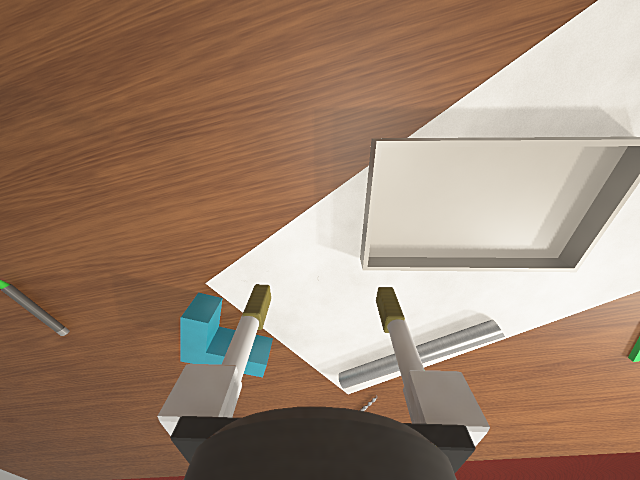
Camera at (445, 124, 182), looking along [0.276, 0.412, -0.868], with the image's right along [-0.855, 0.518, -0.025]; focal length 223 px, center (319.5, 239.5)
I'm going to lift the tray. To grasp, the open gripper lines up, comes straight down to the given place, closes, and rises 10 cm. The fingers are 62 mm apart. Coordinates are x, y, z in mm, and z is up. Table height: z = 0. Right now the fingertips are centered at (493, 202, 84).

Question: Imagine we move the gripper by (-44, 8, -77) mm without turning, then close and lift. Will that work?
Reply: Yes

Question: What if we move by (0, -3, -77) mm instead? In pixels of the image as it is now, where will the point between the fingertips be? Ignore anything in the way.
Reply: (322, 229)

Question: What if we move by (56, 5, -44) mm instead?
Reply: (269, 284)

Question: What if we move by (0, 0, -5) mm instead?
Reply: (323, 287)

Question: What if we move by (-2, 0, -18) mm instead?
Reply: (326, 272)
